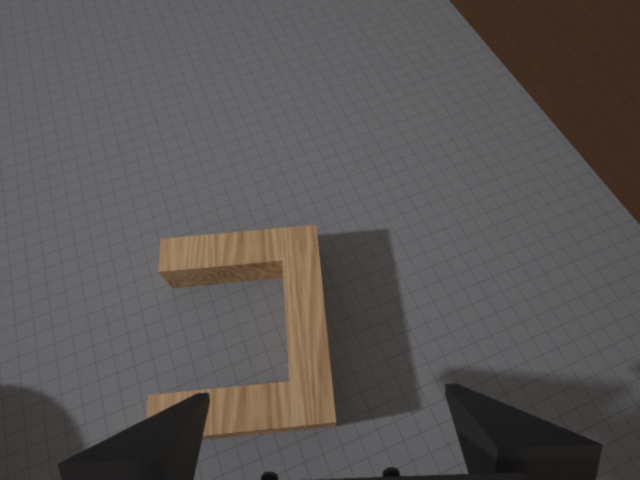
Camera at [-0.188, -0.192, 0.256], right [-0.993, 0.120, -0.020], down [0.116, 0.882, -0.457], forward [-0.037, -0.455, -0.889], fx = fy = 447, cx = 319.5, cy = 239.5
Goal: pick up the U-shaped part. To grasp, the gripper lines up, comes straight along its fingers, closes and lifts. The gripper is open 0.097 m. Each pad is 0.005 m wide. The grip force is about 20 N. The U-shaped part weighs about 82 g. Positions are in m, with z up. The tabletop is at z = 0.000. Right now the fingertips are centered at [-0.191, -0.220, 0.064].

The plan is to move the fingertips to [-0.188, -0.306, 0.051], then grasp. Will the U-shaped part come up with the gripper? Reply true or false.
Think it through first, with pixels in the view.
Open fingertips: [208, 231] and [392, 224]
Their height above the table: 0.051 m
Way in: clear.
Between the pads: nothing. They close 0.033 m to the side of it.
Answer: false

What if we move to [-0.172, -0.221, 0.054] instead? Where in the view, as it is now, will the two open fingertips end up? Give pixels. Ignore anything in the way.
[172, 405] and [397, 397]

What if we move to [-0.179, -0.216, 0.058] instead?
[183, 413] and [416, 405]
